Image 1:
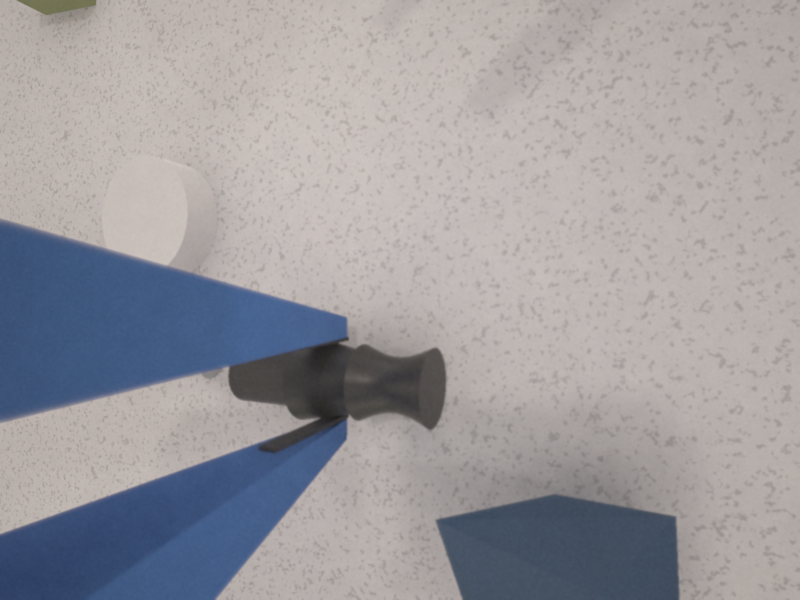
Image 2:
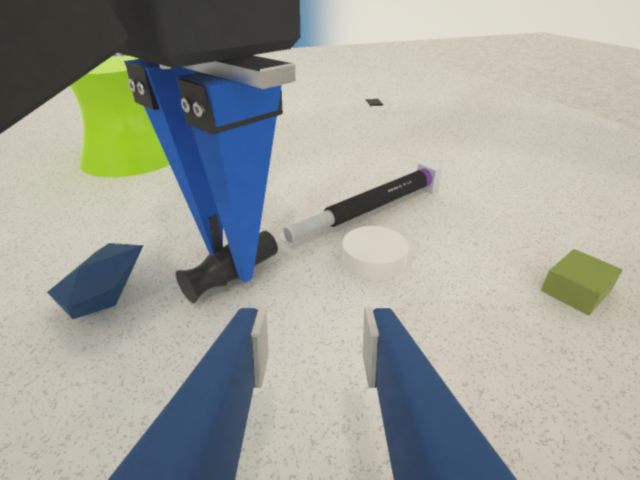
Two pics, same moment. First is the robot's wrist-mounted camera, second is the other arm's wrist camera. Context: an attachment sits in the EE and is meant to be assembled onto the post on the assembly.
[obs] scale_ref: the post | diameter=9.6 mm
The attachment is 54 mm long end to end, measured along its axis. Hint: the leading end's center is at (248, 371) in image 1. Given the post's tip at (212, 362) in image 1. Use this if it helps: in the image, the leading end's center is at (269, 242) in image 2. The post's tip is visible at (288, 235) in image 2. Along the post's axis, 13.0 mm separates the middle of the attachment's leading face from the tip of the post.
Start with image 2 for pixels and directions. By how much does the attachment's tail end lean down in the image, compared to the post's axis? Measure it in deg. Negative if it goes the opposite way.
4
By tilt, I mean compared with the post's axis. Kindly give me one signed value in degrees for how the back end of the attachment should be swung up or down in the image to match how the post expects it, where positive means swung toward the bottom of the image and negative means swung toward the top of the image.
-4°
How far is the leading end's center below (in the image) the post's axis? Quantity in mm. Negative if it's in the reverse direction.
-0.2
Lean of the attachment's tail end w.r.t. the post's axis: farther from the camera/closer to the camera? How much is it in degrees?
7° closer
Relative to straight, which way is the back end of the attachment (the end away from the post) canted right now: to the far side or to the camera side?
Camera side
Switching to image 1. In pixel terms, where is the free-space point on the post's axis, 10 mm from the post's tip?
(240, 369)
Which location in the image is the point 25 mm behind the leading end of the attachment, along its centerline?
(325, 378)
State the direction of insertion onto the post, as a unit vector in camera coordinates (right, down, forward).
[-0.91, -0.14, 0.39]
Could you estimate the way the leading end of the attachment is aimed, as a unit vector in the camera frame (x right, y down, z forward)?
[-0.92, 0.00, 0.40]
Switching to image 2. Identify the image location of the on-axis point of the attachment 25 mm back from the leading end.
(234, 261)
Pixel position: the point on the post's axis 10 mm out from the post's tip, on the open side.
(273, 241)
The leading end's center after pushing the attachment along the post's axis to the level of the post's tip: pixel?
(287, 234)
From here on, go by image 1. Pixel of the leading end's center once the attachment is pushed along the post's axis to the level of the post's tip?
(212, 362)
